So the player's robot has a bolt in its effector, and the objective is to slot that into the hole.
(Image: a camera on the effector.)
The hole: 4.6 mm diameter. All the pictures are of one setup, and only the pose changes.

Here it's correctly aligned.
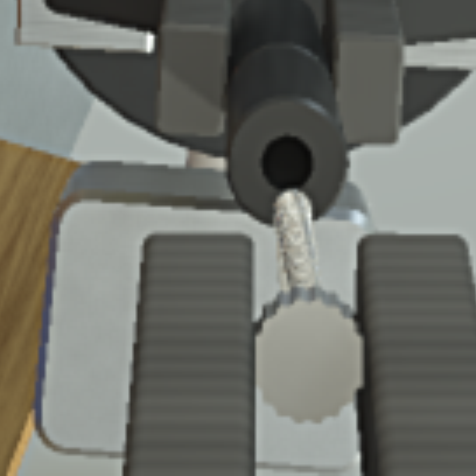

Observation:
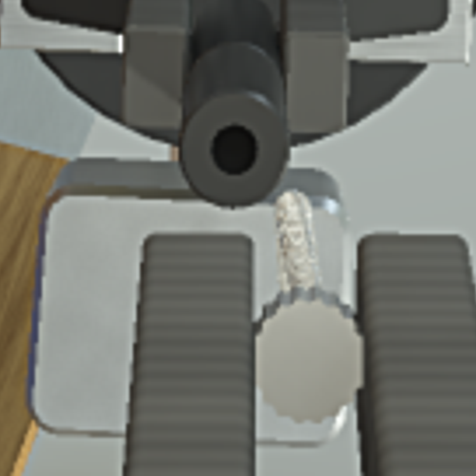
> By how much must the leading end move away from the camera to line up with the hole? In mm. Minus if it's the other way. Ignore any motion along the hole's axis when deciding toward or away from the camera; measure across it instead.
2.8
